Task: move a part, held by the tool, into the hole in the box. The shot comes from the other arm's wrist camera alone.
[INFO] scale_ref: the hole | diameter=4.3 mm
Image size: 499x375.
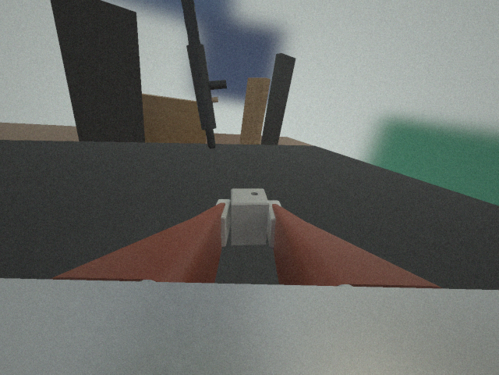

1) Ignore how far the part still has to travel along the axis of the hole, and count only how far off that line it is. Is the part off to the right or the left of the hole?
It's off to the left.
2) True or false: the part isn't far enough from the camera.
True
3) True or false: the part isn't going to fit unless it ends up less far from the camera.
False
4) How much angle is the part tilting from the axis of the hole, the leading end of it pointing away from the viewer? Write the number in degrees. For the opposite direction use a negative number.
-1.5
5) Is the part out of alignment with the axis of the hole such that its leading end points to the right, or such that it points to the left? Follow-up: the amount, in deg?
7.3° right
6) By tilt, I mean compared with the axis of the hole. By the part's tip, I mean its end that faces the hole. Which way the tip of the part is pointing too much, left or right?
It points too much to the right.
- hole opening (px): (254, 193)
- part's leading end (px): (212, 148)
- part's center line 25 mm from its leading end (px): (203, 94)
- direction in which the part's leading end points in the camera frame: [0.09, 0.91, 0.40]
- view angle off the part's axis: 79.1°
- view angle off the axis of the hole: 63.7°
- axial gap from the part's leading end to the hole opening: 28.1 mm
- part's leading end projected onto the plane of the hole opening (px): (214, 196)
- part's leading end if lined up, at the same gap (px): (257, 147)
